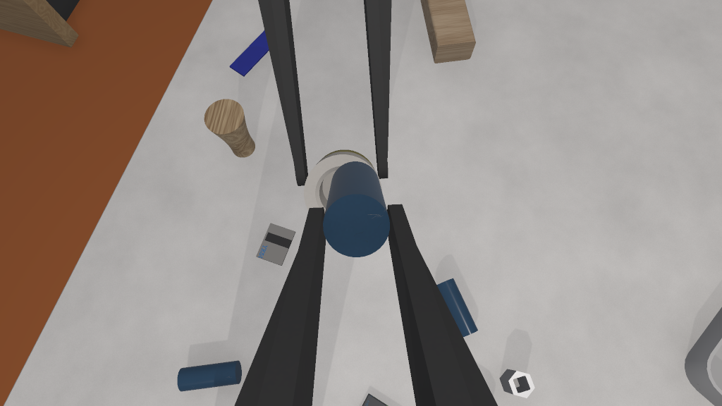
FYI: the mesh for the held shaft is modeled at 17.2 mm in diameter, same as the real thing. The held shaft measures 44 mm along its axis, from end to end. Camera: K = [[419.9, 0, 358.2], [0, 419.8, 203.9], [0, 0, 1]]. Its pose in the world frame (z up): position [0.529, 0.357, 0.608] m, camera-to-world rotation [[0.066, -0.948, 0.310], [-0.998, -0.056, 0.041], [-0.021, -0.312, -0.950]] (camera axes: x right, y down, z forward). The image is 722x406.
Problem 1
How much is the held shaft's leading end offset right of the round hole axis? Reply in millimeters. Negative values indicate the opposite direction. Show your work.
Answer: Tip at [355, 185], round hole at [343, 193]
Gap along the axis ≈ 5.0 mm
Pushed straight in, it lands at [355, 183]
Its miss has a component of 12.2 px right
Scale that way ≈ 2.7 px/mm
Offset = 12.2 / 2.7 = 4.5 mm
Final answer: 4.5
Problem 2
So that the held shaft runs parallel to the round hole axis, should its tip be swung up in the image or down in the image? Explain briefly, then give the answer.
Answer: Tip at [355, 185]
30 mm back along its center line: [356, 209]
If it were straight, that would be at [356, 199]
The difference has a component of 10.5 px down in the image
At about 3.41 px/mm, that's 10.5 / 3.41 = 3.1 mm
Its back end leans asin(3.1 / 30) = 6° that way, so its tip points up in the image
Final answer: Down
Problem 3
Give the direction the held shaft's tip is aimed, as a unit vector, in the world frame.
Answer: [0.56, 0.07, -0.82]
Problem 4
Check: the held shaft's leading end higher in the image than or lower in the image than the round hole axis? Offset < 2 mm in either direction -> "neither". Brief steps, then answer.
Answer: Tip at [355, 185], round hole at [343, 193]
Gap along the axis ≈ 5.0 mm
Pushed straight in, it lands at [355, 183]
Its miss has a component of 10.5 px up in the image
Scale that way ≈ 2.67 px/mm
Offset = 10.5 / 2.67 = 3.9 mm
Final answer: Higher
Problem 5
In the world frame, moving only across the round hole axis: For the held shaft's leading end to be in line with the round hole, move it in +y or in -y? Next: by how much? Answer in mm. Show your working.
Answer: Move right ≈ -4.5 mm, along [0.07, -1.00, -0.03]
Move down in the image ≈ 3.9 mm, along [-0.88, -0.05, -0.48]
y: -4.5 × -1.0 + 3.9 × -0.05 = 4.3 mm
Final answer: +y, 4.3 mm
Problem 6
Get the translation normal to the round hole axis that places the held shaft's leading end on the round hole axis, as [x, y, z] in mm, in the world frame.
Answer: [-3.8, 4.3, -1.7]
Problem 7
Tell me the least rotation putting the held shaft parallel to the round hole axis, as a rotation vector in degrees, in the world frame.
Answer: [0, 6, 0]
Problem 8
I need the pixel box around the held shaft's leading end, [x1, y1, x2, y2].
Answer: [331, 161, 379, 208]
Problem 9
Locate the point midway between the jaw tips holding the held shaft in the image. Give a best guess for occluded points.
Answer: [356, 217]
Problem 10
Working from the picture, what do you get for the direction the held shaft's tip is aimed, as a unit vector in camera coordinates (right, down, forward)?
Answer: [-0.01, -0.28, 0.96]
